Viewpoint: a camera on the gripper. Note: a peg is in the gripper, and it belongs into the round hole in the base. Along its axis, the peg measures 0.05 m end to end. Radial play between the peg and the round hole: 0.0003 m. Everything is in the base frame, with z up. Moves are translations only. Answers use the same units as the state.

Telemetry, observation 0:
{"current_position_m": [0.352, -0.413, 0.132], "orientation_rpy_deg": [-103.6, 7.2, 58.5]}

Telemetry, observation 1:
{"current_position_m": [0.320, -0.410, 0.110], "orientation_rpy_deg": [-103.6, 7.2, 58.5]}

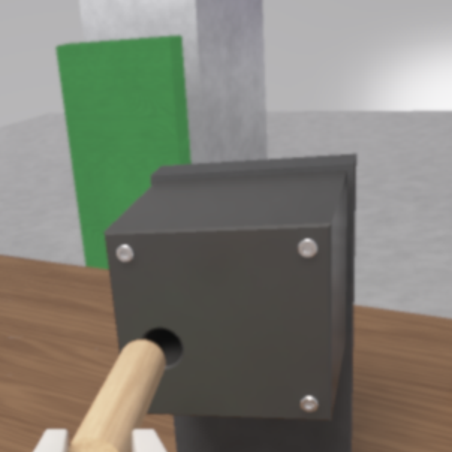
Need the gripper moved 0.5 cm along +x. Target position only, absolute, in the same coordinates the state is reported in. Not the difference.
[0.325, -0.410, 0.110]
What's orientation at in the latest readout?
[-103.6, 7.2, 58.5]
